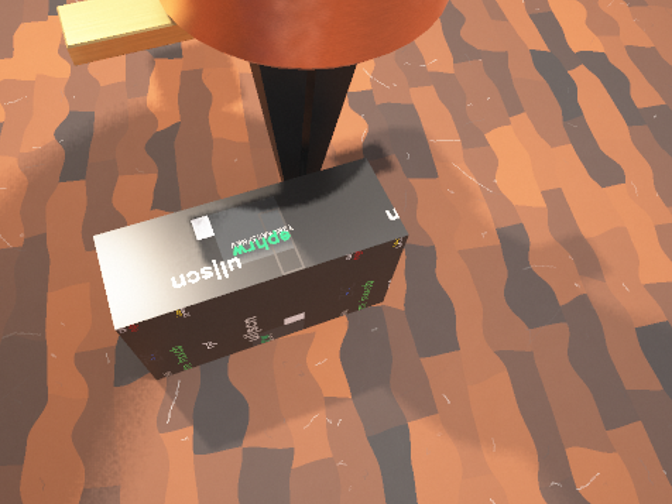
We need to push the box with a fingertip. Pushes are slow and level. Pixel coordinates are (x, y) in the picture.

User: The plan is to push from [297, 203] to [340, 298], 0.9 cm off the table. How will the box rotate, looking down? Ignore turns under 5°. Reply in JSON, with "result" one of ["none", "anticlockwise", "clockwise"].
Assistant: {"result": "clockwise"}
